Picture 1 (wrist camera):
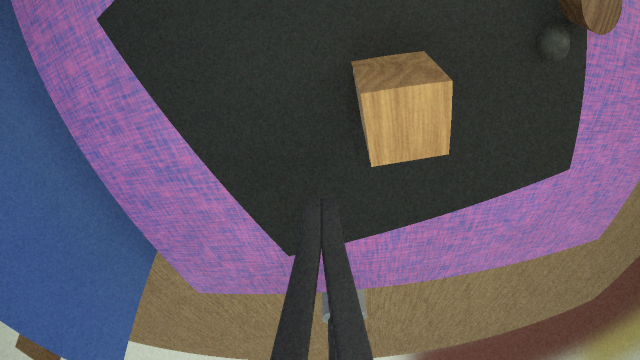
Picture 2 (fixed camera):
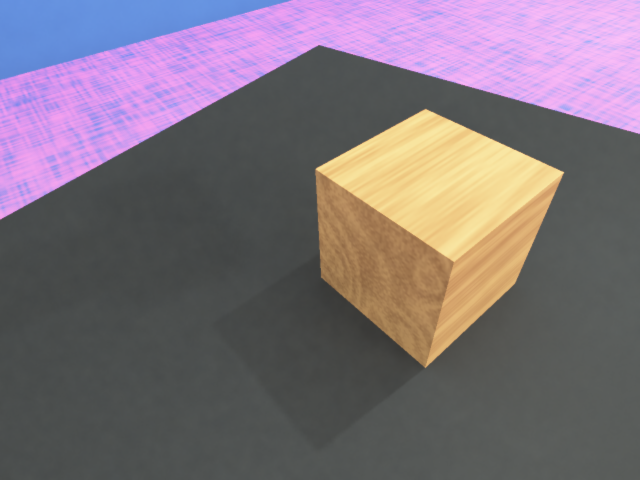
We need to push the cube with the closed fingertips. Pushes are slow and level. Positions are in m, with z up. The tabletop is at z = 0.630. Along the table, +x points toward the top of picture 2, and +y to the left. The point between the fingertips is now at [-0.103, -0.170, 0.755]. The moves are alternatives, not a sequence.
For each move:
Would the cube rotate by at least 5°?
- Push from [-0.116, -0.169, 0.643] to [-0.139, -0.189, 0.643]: No.
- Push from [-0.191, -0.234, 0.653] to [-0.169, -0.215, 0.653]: No.
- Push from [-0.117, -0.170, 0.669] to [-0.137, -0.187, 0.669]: No.
